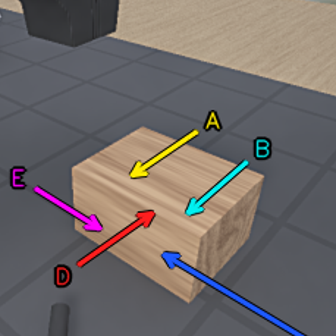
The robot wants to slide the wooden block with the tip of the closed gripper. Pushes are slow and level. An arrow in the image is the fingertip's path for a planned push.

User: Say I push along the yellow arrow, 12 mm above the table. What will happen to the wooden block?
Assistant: It slides, and turns counterclockwise by about 40° (seen from above).
